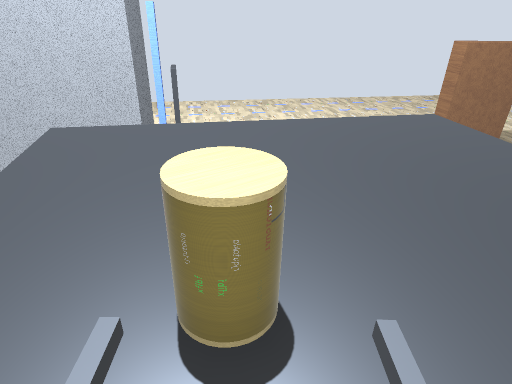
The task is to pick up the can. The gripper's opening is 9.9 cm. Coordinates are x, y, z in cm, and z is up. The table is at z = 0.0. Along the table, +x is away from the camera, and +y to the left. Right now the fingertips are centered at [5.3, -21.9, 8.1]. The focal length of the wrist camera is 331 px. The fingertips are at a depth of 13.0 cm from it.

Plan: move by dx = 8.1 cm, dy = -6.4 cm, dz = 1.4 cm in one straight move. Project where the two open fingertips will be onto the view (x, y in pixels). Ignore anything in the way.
[276, 197] and [442, 200]

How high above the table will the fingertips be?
9.5 cm

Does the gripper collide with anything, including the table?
Yes.

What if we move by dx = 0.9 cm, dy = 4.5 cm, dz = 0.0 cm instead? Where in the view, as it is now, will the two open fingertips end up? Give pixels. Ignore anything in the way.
[19, 305] and [258, 308]

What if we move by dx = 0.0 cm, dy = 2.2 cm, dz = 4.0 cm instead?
[37, 241] and [331, 245]
